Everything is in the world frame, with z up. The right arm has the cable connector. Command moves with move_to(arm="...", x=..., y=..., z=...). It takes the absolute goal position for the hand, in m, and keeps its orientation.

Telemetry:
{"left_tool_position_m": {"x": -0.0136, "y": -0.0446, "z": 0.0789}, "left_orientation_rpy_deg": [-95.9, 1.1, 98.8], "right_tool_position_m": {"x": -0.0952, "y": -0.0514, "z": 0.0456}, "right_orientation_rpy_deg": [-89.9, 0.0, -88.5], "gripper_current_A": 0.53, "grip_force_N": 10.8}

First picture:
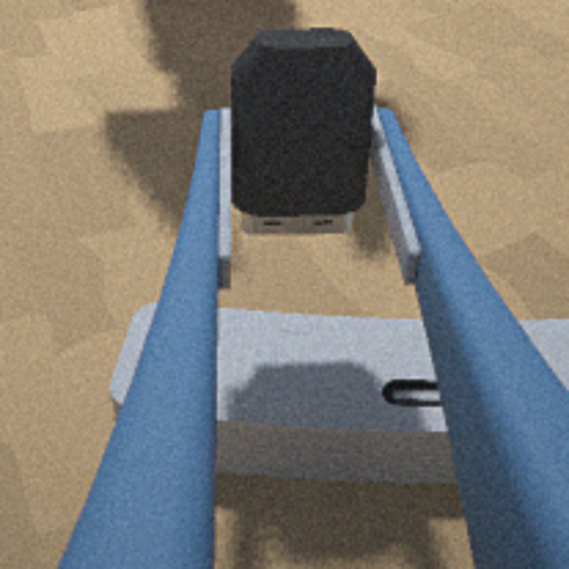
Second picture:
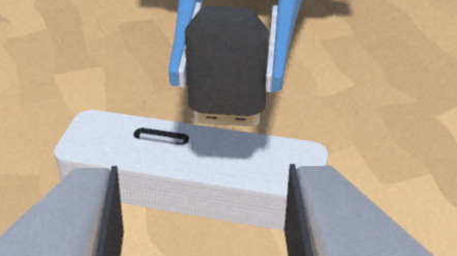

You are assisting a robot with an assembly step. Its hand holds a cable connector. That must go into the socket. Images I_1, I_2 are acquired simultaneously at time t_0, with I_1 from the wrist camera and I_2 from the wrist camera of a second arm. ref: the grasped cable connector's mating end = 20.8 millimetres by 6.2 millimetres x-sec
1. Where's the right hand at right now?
{"x": -0.0952, "y": -0.0514, "z": 0.0456}
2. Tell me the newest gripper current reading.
0.53 A
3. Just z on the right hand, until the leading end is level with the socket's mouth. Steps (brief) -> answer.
Now at {"x": -0.0952, "y": -0.0514, "z": 0.0456}
Move by {"x": 0.0000, "y": 0.0000, "z": -0.0263}
x: -0.0952 + 0.0000 = -0.0952
y: -0.0514 + 0.0000 = -0.0514
z: 0.0456 - 0.0263 = 0.0193
So: move_to(arm="right", x=-0.0952, y=-0.0514, z=0.0193)
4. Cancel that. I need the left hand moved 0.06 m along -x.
move_to(arm="left", x=-0.0736, y=-0.0446, z=0.0789)
